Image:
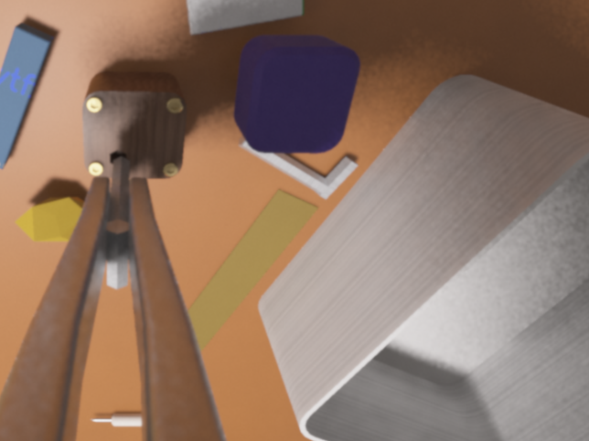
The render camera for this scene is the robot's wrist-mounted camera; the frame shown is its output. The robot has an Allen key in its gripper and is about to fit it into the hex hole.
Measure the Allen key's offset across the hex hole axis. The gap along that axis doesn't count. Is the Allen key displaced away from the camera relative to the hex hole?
Yes
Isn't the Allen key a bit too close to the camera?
No
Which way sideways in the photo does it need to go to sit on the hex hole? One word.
left
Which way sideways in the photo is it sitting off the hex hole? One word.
right
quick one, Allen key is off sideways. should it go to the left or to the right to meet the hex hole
to the left
